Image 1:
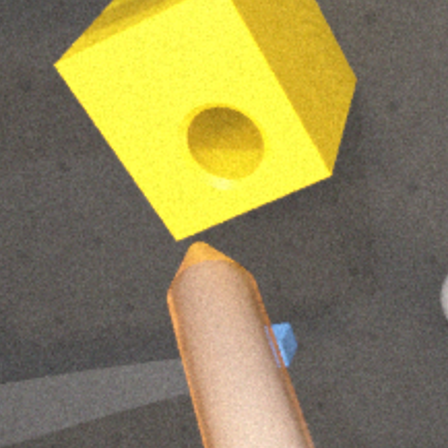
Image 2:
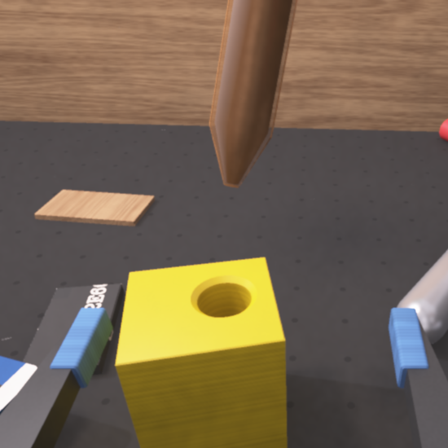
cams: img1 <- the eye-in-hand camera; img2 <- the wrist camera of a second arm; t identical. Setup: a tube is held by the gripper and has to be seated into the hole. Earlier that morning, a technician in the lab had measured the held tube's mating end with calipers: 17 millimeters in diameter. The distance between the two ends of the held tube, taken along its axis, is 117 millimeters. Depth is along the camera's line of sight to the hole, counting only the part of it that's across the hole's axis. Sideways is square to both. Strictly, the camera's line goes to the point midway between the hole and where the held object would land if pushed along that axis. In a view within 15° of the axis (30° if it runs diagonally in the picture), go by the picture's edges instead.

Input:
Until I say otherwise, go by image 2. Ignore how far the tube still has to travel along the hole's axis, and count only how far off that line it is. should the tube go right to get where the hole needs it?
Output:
no
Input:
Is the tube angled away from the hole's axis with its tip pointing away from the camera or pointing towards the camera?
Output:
Towards
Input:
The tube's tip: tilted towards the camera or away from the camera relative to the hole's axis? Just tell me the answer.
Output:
Towards
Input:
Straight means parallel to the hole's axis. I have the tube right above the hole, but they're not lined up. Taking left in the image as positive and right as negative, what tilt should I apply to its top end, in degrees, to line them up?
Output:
14.5°
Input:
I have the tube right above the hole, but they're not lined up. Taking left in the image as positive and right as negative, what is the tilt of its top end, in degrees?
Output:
-14.5°
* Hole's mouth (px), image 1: (224, 147)
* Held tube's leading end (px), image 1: (199, 251)
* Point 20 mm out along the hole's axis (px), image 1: (205, 186)
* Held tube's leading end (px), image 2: (231, 185)
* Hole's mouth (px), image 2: (224, 295)
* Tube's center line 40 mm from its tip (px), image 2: (257, 34)
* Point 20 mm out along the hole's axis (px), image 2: (218, 243)
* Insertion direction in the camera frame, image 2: [-0.03, 0.83, 0.56]
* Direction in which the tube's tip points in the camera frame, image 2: [-0.21, 0.95, 0.25]
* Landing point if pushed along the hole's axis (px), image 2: (240, 293)
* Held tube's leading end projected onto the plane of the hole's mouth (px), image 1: (235, 167)
